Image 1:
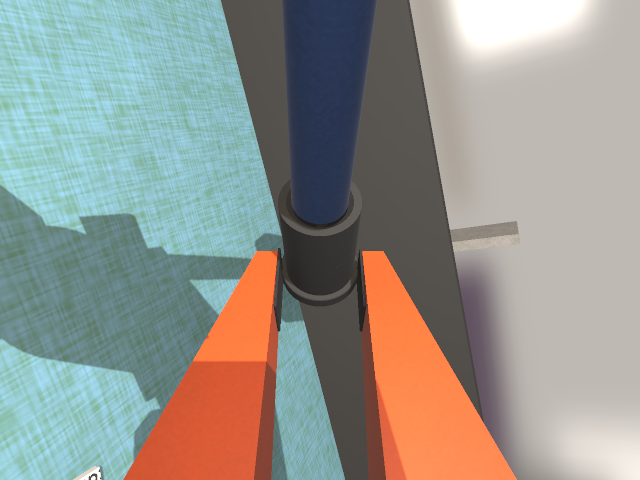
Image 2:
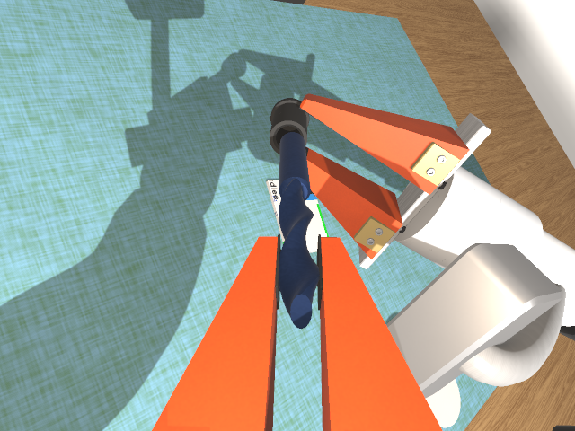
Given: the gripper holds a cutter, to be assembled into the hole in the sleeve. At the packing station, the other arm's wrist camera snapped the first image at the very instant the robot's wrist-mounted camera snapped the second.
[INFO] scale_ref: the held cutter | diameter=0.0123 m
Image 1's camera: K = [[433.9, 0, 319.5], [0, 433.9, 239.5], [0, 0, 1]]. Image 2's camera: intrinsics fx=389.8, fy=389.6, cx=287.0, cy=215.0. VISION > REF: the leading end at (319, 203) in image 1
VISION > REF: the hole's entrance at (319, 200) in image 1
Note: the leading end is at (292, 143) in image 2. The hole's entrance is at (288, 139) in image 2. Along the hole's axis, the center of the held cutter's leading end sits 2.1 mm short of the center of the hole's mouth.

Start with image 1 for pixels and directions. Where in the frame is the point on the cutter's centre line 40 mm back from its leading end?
(327, 34)
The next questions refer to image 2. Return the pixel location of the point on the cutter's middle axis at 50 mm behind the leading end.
(294, 191)
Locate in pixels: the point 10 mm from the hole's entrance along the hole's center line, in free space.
(287, 146)
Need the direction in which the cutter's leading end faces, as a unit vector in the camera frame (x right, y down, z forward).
[-0.01, -0.53, 0.85]
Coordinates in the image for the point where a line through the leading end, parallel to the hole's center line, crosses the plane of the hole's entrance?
(292, 141)
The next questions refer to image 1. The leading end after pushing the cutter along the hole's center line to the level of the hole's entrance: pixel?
(319, 209)
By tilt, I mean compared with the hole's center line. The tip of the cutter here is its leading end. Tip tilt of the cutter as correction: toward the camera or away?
As correction, the tip should be tilted 2° toward the camera.
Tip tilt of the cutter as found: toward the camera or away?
As found, the tip is tilted 2° away from the camera.
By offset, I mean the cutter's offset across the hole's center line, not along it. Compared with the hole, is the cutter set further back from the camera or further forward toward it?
Further forward
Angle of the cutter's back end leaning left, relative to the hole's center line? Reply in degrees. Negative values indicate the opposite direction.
-2
